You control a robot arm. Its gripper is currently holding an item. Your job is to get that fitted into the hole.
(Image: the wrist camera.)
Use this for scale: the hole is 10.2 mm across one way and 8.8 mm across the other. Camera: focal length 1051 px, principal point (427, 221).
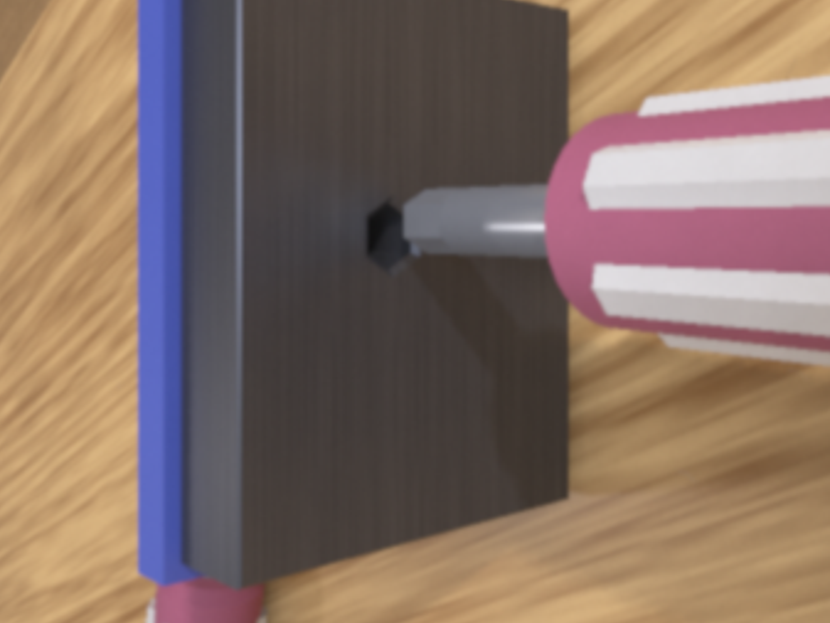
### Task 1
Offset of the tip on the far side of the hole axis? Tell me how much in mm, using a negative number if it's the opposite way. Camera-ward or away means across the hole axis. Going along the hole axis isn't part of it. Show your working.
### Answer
Tip at (423, 221), hole at (393, 236)
Gap along the axis ≈ 4.0 mm
Pushed straight in, it lands at (406, 221)
Its miss has a component of 13.3 px farther from the camera
Scale that way ≈ 4.96 px/mm
Offset = 13.3 / 4.96 = 2.7 mm
Answer: 2.7
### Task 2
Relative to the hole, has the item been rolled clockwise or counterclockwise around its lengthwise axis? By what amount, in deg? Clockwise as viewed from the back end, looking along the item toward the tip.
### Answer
0 deg
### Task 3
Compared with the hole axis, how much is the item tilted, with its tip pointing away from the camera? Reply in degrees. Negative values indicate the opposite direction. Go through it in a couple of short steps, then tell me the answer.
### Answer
If it were straight, the item would be seen about 42° from end-on
It's seen about 37° from end-on
Its back end leans 42 - 37 = 5° closer to the camera, so its tip points farther from the camera
Answer: 5
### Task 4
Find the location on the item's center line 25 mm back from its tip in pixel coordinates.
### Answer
(537, 221)
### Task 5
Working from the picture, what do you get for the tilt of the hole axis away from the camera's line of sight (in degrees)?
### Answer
40
